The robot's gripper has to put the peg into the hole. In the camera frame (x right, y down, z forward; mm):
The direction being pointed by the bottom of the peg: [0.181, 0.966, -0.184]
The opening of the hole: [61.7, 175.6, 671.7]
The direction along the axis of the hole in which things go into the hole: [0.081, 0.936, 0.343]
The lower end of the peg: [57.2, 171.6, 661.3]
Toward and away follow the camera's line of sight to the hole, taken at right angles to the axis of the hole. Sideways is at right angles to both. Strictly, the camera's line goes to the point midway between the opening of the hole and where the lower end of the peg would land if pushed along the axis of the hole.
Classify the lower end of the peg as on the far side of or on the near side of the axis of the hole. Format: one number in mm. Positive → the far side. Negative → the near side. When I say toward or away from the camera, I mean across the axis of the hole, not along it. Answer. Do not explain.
-9
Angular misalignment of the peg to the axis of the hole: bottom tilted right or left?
right
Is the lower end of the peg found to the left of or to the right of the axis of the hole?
left
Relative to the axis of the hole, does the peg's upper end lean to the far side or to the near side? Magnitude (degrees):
30.2° to the far side
